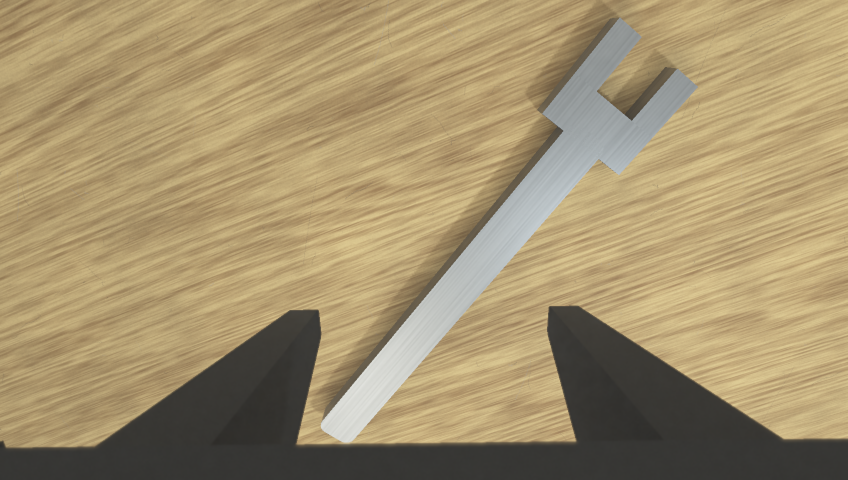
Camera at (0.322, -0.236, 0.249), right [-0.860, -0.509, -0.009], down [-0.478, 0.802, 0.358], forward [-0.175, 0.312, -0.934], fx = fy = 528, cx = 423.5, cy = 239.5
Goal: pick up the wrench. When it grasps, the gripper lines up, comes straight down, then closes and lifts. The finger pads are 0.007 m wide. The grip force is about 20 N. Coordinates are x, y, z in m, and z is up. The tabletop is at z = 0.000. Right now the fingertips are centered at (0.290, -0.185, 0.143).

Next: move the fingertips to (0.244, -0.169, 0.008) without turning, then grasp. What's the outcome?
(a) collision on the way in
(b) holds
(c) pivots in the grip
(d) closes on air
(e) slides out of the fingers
e

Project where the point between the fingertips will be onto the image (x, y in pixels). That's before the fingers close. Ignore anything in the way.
(496, 250)

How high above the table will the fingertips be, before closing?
0.008 m

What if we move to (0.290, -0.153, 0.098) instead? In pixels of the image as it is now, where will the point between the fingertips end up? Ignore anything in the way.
(382, 324)

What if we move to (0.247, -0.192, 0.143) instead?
(603, 380)

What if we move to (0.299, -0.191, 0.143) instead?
(412, 282)
